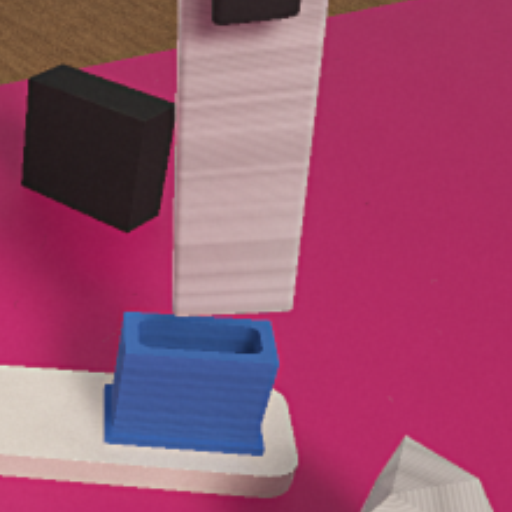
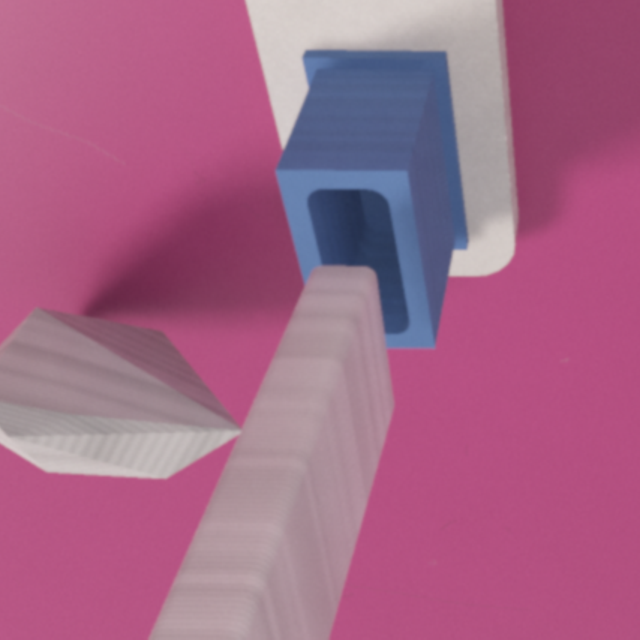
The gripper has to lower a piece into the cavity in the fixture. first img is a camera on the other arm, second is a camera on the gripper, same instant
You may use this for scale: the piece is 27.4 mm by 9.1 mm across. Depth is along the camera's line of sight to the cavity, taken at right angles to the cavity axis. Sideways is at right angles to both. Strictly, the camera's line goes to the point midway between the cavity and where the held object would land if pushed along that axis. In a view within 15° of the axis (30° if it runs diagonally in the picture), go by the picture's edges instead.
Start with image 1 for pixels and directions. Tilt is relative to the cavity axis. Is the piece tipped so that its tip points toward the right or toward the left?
Its tip points toward the right.

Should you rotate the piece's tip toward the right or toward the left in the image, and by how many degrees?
Toward the left, 8°

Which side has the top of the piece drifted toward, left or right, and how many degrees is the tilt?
Left, 8°

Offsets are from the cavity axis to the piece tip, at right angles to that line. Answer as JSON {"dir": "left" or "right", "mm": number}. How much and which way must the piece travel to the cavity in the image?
{"dir": "left", "mm": 5.5}
